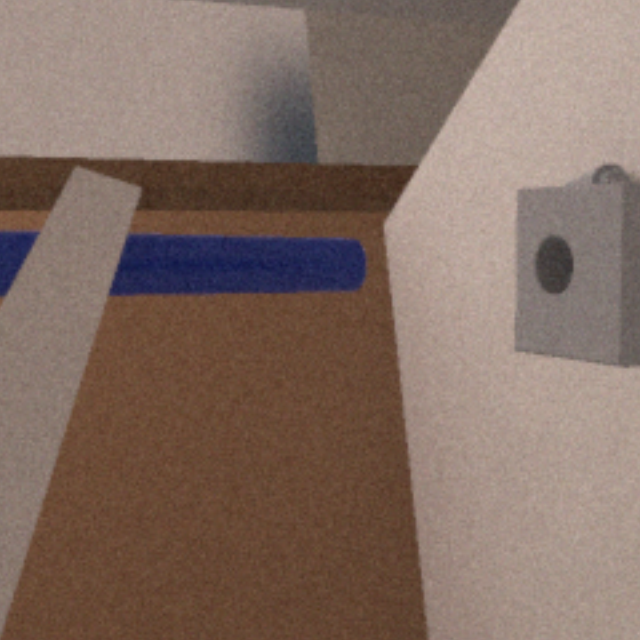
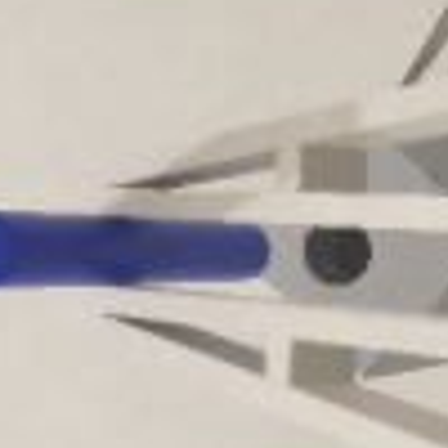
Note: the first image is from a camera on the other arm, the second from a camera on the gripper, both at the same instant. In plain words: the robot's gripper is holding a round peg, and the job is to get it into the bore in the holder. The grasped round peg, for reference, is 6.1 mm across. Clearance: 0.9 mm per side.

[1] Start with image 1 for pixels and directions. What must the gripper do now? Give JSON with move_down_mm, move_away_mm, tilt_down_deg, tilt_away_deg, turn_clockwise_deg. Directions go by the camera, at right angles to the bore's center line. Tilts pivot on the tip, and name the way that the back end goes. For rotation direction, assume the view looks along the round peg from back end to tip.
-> {"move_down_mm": 0.0, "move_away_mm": 0.0, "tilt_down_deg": 0, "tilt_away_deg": 0, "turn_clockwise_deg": 0}
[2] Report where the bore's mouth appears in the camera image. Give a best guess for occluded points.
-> [553, 265]
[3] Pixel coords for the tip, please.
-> [355, 265]
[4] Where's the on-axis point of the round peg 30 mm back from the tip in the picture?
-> [71, 264]
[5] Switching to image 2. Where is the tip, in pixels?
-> [242, 251]
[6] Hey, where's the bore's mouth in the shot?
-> [336, 251]
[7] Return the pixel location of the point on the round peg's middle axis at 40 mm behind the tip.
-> [59, 250]
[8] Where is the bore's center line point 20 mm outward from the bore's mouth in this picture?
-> [274, 251]
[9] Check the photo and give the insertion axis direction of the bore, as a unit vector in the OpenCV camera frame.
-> [0.58, 0.01, 0.81]
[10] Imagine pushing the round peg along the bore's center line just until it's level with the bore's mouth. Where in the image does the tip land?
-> [336, 251]
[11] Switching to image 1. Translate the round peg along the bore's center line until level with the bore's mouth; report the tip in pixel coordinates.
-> [553, 265]
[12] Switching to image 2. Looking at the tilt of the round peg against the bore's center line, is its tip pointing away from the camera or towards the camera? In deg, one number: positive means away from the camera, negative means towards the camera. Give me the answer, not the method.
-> 0.0
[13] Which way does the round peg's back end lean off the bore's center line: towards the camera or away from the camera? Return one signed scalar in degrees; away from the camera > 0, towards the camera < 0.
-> 0.0
